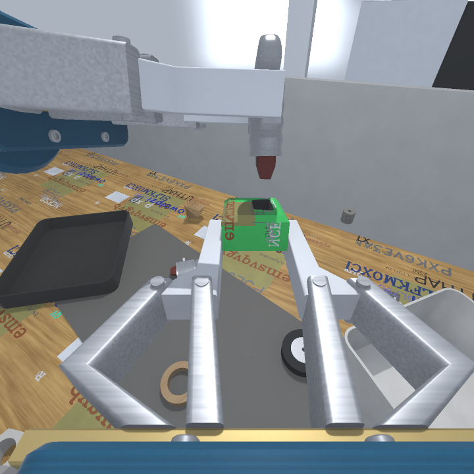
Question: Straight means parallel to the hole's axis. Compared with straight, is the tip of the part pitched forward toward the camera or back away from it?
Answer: The tip is pitched forward toward the camera.
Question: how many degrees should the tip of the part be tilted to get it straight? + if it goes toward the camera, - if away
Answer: -7°
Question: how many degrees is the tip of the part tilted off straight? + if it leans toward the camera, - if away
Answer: +7°
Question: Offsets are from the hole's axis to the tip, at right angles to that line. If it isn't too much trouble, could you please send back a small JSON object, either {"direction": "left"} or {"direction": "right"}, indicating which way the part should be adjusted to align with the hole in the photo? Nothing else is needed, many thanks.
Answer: {"direction": "left"}
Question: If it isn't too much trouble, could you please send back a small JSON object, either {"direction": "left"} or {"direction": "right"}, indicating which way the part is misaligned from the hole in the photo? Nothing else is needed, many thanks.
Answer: {"direction": "right"}
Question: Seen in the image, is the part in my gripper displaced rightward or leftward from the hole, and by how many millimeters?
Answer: Rightward, 0.8 mm
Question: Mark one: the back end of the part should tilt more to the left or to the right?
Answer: right
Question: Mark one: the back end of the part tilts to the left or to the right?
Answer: left
